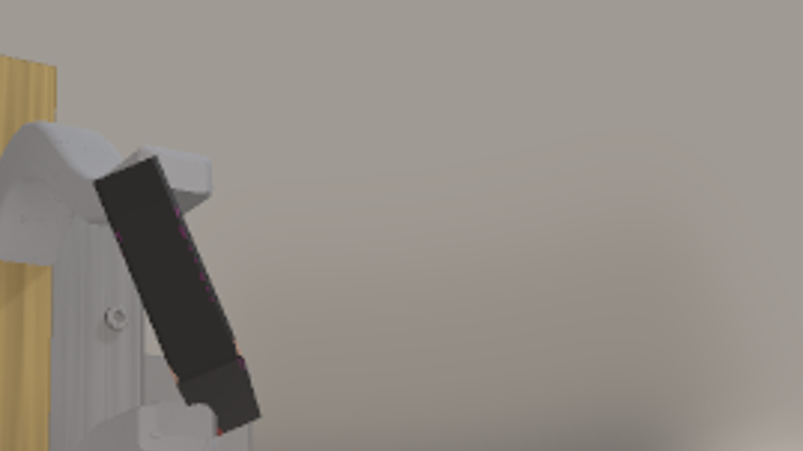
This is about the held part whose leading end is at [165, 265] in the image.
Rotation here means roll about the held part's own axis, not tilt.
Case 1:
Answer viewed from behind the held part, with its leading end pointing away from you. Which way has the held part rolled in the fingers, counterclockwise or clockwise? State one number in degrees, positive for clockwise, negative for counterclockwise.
+21
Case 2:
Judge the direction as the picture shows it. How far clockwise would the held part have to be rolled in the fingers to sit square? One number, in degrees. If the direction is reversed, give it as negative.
+21
